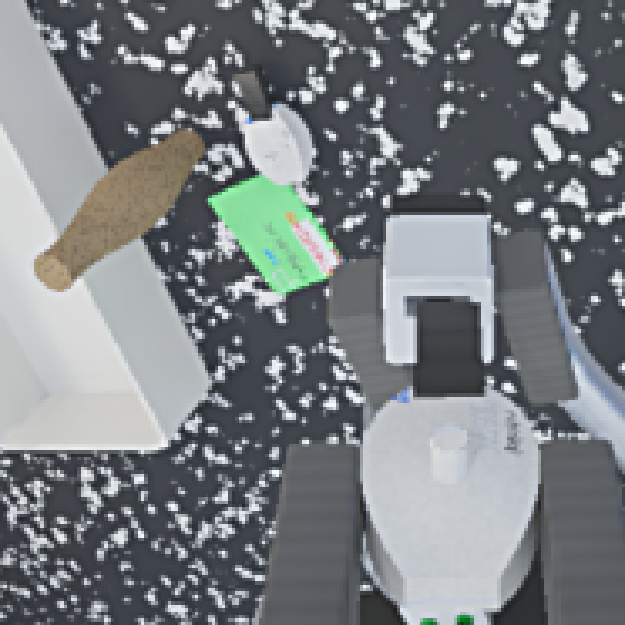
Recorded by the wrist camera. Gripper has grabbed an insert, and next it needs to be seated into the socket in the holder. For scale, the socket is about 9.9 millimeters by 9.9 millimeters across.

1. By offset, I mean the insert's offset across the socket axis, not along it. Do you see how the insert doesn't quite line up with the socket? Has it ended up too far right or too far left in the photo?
It's ended up too far right.
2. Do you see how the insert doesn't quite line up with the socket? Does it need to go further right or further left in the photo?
It needs to go further left.
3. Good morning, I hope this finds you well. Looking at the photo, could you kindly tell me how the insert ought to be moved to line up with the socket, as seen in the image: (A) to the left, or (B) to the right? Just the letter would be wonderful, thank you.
A
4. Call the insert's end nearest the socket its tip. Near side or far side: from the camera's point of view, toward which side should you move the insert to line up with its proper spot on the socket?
Far side
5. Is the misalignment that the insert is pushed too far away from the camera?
No
